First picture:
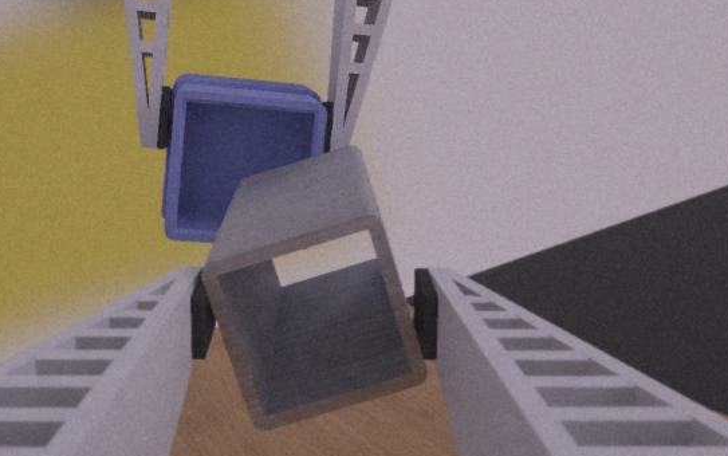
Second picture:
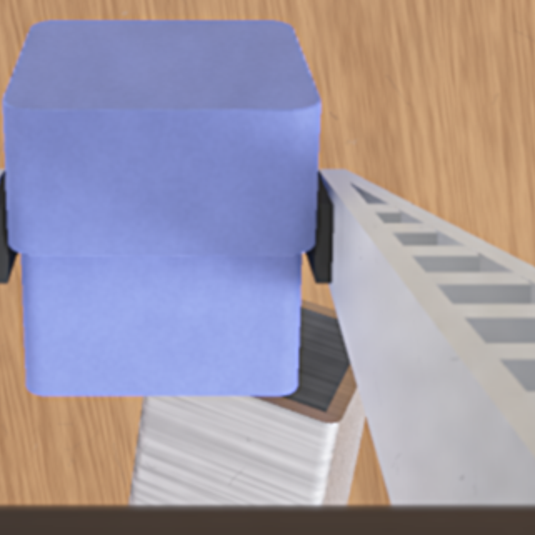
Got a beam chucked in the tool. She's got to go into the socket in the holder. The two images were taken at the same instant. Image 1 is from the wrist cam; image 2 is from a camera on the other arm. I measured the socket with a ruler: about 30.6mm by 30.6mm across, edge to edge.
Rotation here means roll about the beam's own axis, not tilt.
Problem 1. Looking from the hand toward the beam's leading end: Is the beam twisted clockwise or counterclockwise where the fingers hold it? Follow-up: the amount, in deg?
counterclockwise, 17.7°
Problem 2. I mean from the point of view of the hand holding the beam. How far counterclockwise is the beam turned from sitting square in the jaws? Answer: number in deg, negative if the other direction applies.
17.7
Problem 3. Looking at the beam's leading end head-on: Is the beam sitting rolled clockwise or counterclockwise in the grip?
clockwise
